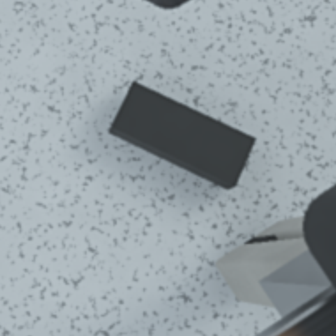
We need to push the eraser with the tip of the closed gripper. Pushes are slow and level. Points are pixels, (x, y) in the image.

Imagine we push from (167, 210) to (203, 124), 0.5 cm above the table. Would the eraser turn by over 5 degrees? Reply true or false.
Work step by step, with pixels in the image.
In the image, it goes mostly up.
The center of mass is at (180, 135).
The push's line passes right of the center of mass.
Pushing up, right of the center of mass, turns it counterclockwise.
Answer: true
